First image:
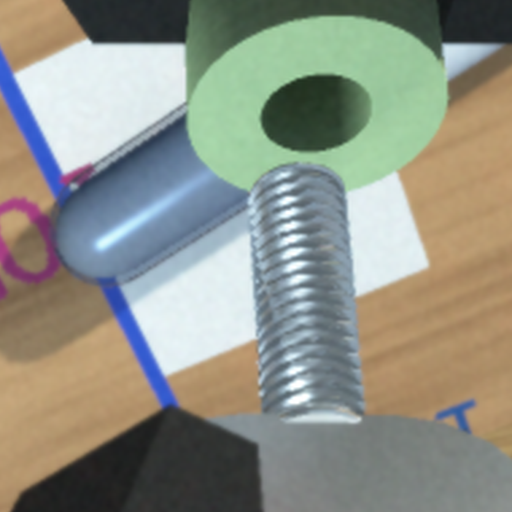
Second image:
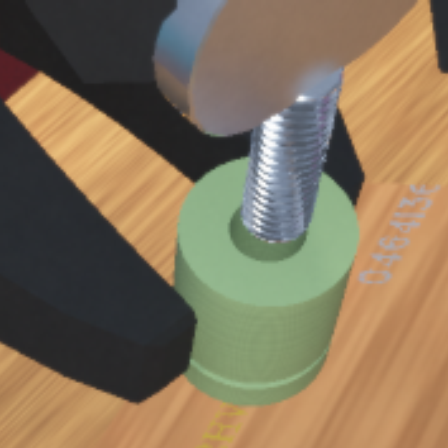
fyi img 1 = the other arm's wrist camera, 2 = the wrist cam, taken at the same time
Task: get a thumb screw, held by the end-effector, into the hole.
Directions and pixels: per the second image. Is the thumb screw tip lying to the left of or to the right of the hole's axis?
Right

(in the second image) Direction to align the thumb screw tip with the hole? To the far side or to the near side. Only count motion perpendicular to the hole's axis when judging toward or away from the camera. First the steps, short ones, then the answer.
The second image: tip at (276, 215), hole at (268, 229)
The first image: tip at (296, 192), hole at (316, 114)
Let g be the gap along the axis, d the offset away from the second image's camera, and s the offset to the right in the second image
s ≈ 0.6 mm
In the second image it looks 1.6 mm out along the axis: 0.6 g + 0.8 d = 1.6
In the first image it looks 5.7 mm out along the axis: 0.75 g - 0.29 d + 0.59 s = 5.7
Solving: g = 6.1 mm, d = -2.6 mm
Answer: Far side

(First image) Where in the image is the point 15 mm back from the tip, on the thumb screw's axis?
(308, 348)

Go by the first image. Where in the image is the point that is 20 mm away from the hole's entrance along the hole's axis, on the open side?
(333, 320)

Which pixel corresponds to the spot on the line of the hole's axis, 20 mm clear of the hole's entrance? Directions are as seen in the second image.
(289, 109)

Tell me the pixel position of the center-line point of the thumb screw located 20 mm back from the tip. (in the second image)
(299, 88)

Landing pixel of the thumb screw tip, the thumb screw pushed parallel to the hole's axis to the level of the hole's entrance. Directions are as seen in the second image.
(269, 248)

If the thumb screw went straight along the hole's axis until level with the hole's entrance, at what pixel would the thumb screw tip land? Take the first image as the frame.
(292, 132)
